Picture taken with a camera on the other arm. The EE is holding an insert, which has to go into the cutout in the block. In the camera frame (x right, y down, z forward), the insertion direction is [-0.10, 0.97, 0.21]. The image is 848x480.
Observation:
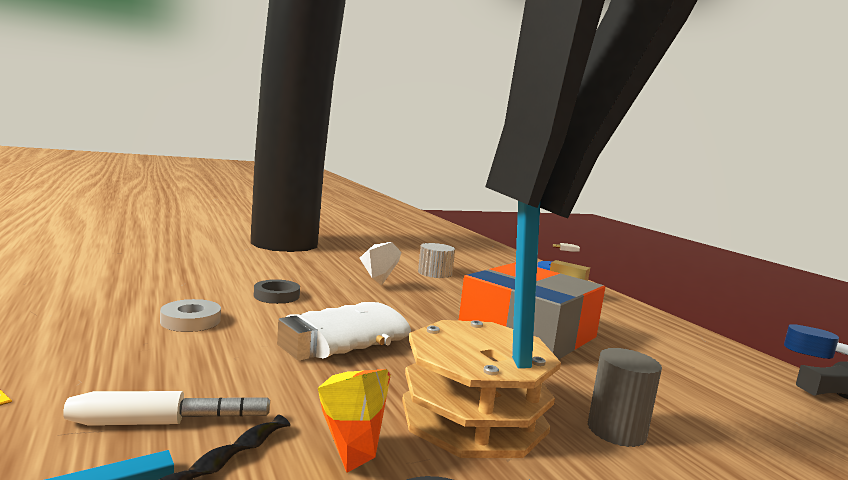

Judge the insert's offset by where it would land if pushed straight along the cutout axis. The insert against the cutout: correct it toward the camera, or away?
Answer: away
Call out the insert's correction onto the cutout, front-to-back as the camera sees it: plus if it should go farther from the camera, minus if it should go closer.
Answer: +3 mm
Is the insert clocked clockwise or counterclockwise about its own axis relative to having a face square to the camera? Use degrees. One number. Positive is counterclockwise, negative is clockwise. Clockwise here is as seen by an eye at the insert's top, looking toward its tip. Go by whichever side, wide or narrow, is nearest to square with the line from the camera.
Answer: 17
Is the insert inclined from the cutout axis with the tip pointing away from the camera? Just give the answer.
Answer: Yes
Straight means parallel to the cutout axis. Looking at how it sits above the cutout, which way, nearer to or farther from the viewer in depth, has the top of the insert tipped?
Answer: Toward the viewer
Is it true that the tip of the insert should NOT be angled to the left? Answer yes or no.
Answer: no
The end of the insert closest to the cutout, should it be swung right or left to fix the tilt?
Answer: It should be swung left.
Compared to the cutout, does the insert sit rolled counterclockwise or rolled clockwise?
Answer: Clockwise
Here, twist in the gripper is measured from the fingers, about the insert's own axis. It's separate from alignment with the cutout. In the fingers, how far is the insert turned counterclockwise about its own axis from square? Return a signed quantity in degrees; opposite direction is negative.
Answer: -25
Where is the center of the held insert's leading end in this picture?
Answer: (521, 362)
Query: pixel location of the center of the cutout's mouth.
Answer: (493, 355)
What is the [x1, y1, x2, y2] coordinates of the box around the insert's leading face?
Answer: [511, 355, 532, 368]
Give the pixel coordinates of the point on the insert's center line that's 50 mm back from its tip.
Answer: (527, 229)
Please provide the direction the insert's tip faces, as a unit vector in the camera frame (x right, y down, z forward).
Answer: [0.02, 0.95, 0.31]
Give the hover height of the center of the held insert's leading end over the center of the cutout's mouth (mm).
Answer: 1 mm
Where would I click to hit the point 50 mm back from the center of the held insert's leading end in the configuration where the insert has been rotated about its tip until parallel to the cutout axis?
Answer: (542, 226)
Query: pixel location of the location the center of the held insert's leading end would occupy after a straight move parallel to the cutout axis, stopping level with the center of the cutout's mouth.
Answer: (521, 364)
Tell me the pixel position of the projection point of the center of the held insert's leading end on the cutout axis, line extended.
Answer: (493, 353)
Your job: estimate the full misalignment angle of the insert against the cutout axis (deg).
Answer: 9°
